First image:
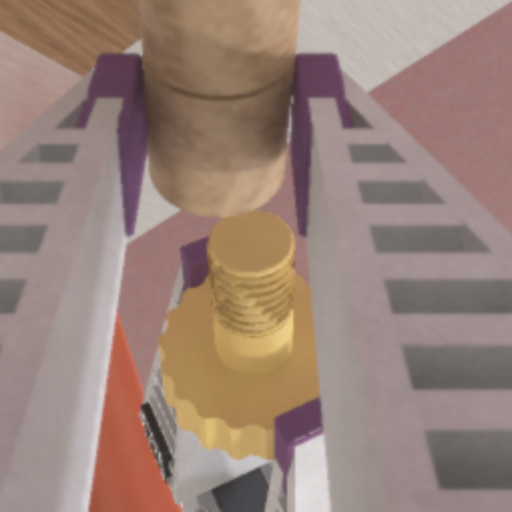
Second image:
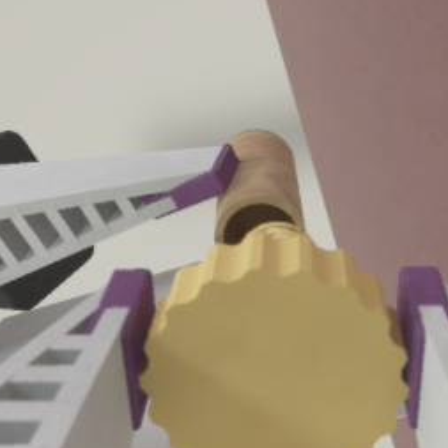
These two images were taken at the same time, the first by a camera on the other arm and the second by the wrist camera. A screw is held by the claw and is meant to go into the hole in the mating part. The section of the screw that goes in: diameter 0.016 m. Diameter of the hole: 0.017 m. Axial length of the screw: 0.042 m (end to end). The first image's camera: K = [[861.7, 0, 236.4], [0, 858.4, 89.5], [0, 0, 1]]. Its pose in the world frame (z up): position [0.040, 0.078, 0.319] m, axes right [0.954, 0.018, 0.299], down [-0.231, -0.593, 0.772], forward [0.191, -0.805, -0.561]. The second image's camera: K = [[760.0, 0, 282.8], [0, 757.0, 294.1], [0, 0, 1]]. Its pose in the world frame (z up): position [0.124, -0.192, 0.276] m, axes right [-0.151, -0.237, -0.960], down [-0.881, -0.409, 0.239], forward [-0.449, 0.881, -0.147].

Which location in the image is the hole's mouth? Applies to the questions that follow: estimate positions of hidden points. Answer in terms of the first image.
[216, 165]

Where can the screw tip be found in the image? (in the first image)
[251, 239]

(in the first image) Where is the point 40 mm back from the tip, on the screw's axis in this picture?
[254, 367]

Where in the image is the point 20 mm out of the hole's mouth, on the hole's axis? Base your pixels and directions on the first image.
[215, 247]

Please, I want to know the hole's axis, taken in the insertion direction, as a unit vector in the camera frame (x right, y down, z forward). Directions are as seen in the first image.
[0.03, -0.75, -0.66]

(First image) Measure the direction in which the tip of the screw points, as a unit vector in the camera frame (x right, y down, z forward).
[-0.03, -0.77, -0.63]

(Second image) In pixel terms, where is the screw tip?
[278, 257]

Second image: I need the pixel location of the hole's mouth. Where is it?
[260, 237]

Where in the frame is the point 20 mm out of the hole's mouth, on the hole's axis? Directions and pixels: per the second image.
[262, 281]

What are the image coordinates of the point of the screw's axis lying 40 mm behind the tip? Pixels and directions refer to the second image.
[274, 379]

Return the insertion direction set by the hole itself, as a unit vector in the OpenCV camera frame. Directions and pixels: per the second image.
[-0.05, -0.52, 0.86]

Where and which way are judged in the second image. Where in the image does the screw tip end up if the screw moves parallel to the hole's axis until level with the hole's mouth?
[273, 202]

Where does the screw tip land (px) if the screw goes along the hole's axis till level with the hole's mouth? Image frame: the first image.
[257, 137]

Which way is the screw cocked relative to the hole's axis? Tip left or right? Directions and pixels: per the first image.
left

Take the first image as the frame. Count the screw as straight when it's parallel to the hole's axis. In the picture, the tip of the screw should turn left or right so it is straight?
right

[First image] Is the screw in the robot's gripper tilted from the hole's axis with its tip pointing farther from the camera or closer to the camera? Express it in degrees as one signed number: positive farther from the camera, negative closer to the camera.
2

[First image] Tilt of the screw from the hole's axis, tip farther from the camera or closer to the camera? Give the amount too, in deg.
farther, 2 deg

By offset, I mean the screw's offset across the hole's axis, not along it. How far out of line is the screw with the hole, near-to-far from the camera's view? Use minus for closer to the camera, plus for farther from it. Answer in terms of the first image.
+6.6 mm

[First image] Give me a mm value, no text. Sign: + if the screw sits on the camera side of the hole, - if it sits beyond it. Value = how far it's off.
-6.6

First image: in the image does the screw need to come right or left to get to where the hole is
left

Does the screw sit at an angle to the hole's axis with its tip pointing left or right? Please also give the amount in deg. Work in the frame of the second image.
right, 3 deg
